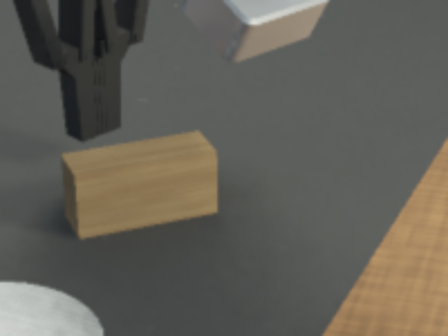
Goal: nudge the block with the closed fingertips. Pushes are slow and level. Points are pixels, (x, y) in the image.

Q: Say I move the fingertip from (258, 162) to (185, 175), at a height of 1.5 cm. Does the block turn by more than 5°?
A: No.
